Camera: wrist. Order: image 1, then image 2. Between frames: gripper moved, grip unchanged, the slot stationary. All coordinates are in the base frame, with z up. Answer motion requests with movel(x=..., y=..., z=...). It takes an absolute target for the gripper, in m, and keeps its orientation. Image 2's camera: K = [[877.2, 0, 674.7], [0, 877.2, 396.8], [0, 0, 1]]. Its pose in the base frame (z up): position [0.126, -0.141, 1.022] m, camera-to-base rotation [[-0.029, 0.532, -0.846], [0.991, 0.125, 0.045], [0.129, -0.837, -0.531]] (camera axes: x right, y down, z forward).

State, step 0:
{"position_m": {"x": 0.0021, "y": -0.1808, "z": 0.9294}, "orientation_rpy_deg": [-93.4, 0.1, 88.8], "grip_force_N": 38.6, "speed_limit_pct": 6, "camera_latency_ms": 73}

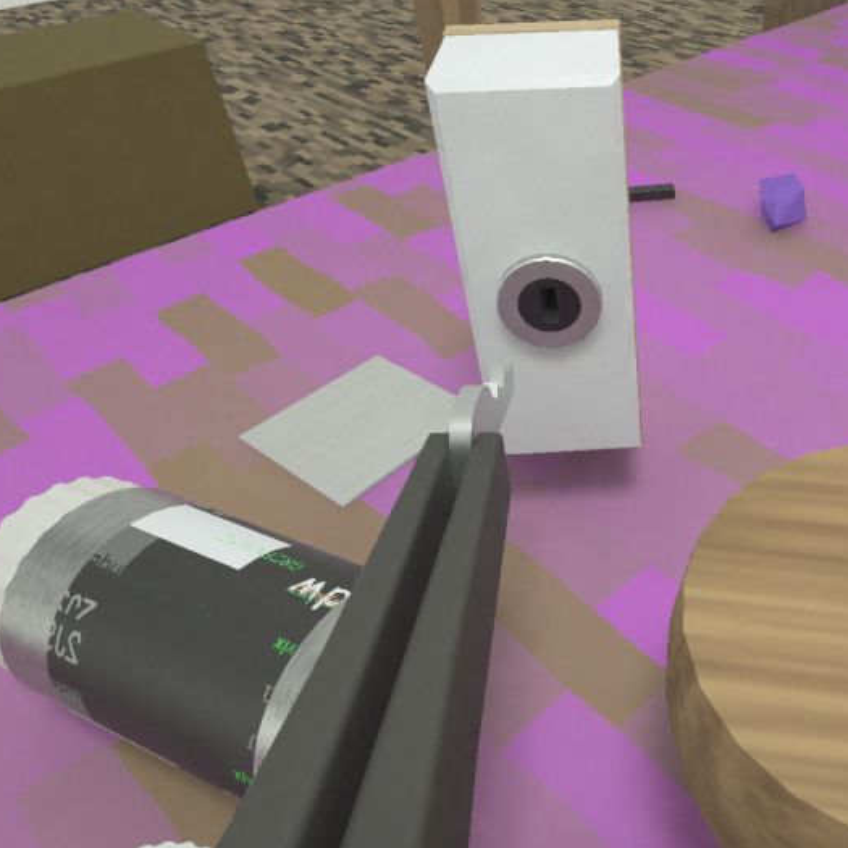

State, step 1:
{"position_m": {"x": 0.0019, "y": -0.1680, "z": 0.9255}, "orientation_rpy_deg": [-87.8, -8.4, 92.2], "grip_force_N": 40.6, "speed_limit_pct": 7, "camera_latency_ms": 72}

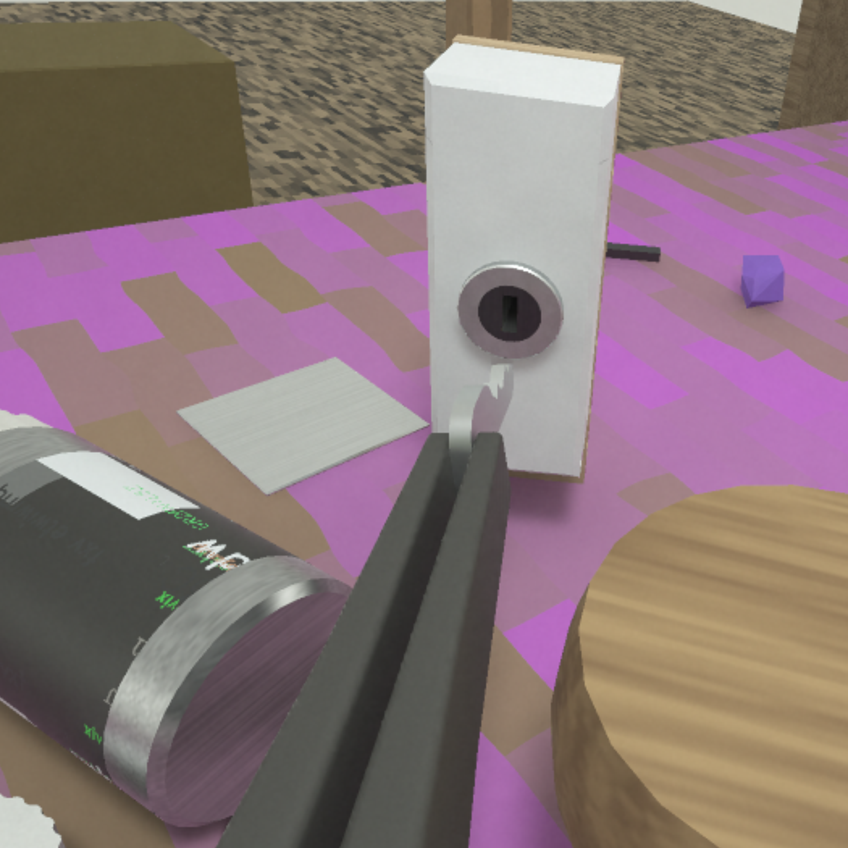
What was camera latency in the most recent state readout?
72 ms

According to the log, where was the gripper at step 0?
{"x": 0.0021, "y": -0.1808, "z": 0.9294}

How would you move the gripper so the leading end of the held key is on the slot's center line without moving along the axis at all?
movel(x=0.0020, y=-0.1712, z=0.9256)
